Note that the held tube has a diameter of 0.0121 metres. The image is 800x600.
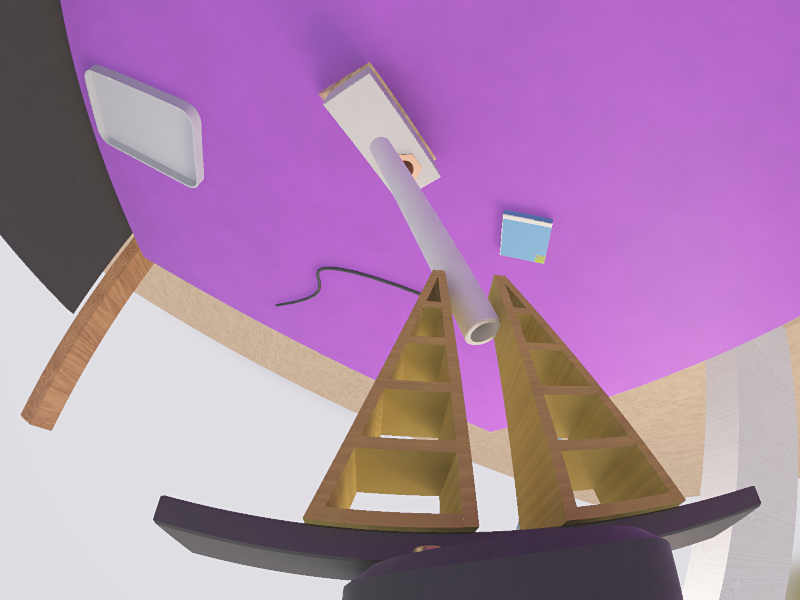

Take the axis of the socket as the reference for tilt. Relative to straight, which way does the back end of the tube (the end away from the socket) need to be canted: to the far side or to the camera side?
Camera side
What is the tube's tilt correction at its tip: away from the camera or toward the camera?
The tip needs 6° away from the camera.
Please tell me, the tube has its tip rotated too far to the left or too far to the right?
Too far to the left.
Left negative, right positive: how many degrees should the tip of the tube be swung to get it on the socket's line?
10°
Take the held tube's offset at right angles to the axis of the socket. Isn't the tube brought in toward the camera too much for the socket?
Yes
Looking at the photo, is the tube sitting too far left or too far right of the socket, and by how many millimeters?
Too far left, 11.7 mm
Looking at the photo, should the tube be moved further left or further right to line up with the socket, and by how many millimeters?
Further right, 11.7 mm
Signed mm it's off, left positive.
11.7 mm
